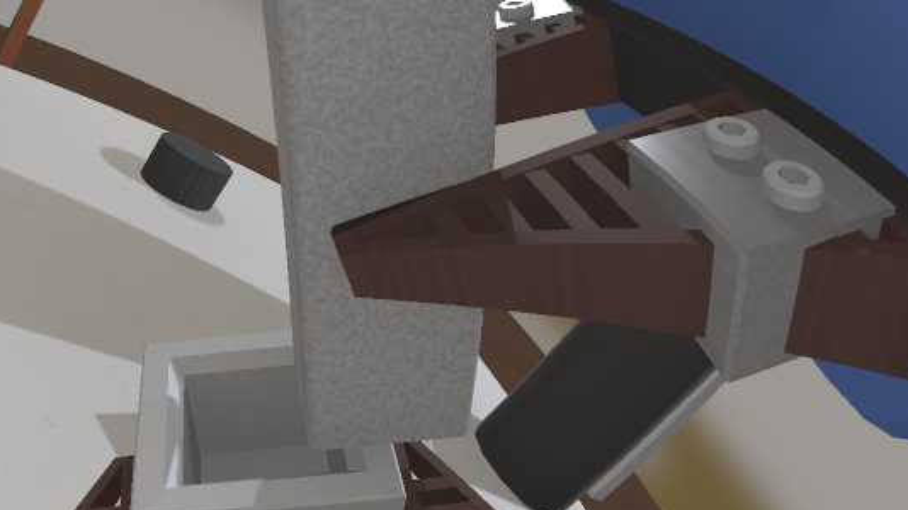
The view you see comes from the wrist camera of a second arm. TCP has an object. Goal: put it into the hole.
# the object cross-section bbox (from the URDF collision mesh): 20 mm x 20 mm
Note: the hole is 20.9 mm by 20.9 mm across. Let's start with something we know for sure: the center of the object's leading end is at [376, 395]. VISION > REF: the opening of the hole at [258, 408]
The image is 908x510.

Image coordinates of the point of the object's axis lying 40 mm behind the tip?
[373, 81]

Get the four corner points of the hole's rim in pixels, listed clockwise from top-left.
[182, 365], [325, 351], [348, 460], [179, 475]

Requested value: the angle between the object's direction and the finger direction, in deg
72°

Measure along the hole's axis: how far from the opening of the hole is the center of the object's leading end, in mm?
1.7 mm

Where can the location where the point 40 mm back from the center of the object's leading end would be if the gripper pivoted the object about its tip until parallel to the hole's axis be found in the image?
[389, 94]

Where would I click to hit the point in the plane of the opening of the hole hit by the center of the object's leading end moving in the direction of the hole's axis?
[375, 404]

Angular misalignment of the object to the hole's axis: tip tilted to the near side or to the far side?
Near side

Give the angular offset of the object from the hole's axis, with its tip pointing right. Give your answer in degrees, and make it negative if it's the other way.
1

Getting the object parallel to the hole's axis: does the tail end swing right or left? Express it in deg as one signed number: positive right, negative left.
1

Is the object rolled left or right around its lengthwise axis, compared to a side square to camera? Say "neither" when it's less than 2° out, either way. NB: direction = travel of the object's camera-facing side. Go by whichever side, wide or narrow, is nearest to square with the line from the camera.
Right

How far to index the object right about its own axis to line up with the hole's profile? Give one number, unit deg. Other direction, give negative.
0

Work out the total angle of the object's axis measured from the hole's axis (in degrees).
9°
